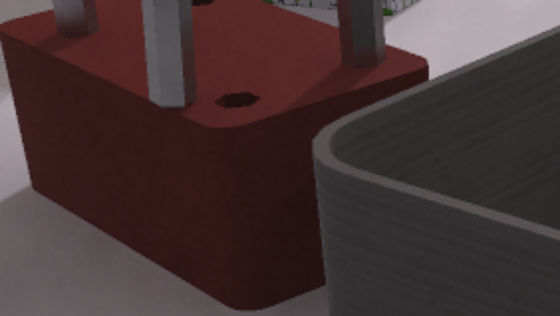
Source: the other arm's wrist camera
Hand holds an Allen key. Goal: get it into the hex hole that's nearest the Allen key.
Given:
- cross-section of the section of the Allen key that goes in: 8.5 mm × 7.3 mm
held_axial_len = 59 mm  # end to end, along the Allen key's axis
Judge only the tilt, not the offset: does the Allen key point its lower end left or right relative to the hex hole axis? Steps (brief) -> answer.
Lower end at [173, 102]
10 mm back along its center line: [169, 46]
If it were straight, that would be at [165, 46]
The difference has a component of 4.6 px right
At about 5.73 px/mm, that's 4.6 / 5.73 = 0.8 mm
Its top leans asin(0.8 / 10) = 5° that way, so its lower end points left
Final answer: left
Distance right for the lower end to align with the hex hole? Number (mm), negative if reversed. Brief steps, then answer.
Lower end at [173, 102], hex hole at [237, 100]
Gap along the axis ≈ 0.4 mm
Pushed straight in, it lands at [174, 104]
Its miss has a component of 63.1 px left
Scale that way ≈ 5.59 px/mm
Offset = 63.1 / 5.59 = 11.3 mm
Final answer: 11.3
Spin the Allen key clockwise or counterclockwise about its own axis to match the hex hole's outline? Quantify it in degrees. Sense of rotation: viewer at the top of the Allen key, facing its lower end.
2 deg counterclockwise
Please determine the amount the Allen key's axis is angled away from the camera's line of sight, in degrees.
72
